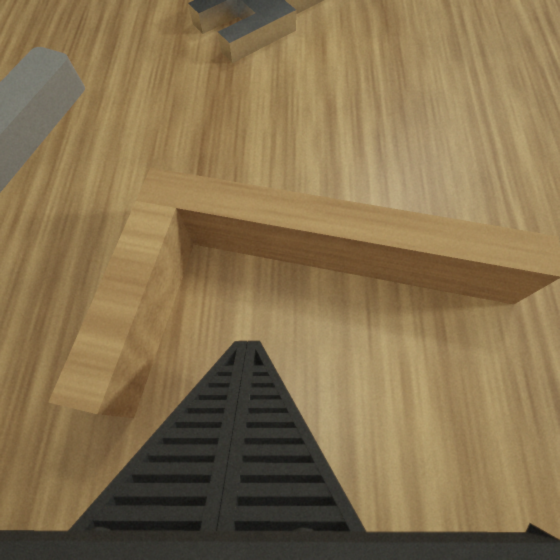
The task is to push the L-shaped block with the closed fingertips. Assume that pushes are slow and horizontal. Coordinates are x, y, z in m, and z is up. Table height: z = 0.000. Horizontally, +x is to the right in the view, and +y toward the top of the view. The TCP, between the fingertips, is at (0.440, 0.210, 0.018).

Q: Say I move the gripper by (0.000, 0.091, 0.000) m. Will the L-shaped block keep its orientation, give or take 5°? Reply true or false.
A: false

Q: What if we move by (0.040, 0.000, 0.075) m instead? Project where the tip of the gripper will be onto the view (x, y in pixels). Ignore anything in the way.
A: (417, 283)

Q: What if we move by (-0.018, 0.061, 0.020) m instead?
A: (204, 194)
